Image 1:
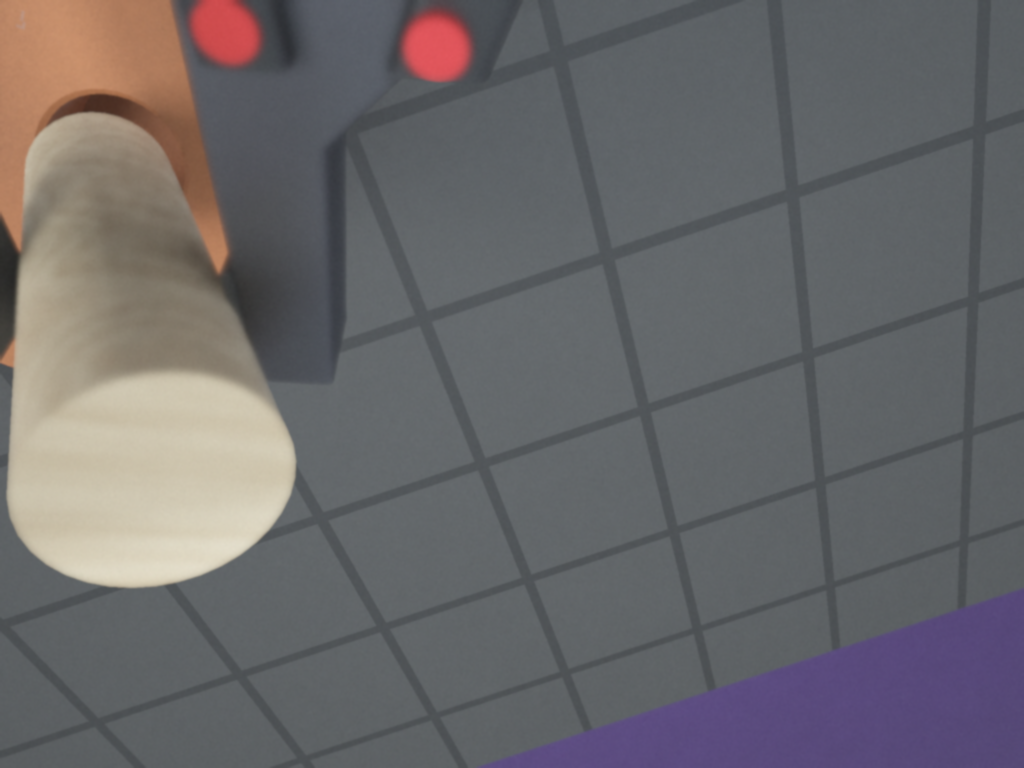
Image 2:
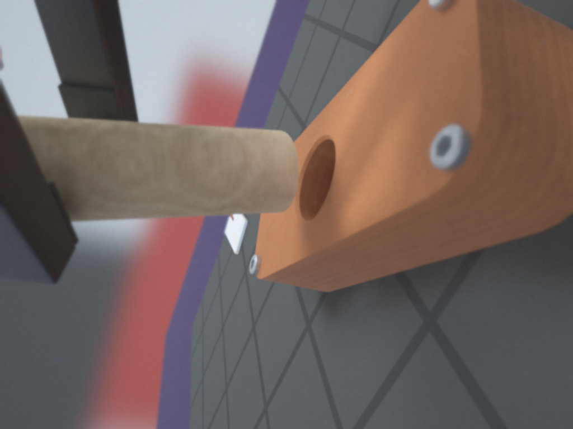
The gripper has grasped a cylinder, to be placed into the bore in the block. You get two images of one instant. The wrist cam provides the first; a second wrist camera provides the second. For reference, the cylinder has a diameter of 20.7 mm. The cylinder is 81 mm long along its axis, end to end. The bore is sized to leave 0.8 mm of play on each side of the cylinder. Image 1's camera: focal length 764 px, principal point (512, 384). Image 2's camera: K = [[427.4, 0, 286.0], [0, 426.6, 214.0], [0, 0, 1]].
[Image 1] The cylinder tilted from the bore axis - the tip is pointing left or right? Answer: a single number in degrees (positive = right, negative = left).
-18
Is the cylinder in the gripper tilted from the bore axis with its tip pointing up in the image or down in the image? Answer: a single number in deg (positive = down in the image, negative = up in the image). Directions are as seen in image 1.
-3
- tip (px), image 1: (102, 180)
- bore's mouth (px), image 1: (113, 164)
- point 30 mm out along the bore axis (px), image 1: (48, 219)
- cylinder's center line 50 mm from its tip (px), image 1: (130, 317)
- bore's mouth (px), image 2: (313, 179)
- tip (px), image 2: (278, 172)
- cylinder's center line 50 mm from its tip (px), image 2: (54, 170)
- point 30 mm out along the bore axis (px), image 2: (201, 146)
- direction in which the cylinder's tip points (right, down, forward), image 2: [0.87, -0.04, 0.48]
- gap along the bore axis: 10.1 mm
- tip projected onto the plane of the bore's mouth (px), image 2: (314, 182)
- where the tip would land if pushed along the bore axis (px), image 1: (121, 164)
